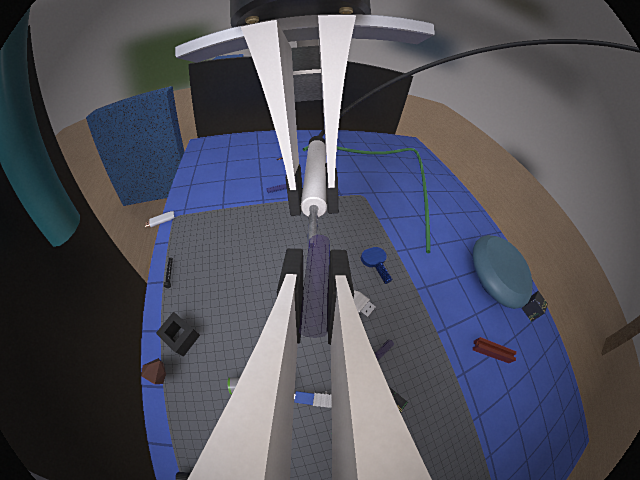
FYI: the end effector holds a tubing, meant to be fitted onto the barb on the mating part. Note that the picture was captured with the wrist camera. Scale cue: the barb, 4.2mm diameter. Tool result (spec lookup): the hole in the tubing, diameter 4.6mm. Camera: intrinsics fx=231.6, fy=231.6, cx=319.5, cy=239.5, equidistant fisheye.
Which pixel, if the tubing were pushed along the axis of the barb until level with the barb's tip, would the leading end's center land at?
[319, 234]

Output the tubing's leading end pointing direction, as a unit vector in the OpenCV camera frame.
[0.05, -0.69, 0.72]

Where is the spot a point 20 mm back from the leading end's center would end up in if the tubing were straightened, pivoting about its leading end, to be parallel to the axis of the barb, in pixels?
[318, 291]

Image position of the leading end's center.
[319, 241]

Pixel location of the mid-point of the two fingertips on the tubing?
[315, 276]

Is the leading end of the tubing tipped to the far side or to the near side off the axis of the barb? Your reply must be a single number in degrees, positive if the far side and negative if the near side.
2

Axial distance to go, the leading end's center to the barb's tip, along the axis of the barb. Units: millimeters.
3.6 mm

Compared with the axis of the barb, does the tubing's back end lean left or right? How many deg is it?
2 degrees left

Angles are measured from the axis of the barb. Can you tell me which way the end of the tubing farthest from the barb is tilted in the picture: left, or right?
Left

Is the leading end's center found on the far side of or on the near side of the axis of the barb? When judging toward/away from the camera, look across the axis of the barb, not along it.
near side

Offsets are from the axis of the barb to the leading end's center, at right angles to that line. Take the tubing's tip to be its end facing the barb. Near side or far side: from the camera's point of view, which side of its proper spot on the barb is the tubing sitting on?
Near side

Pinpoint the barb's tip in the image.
[311, 245]
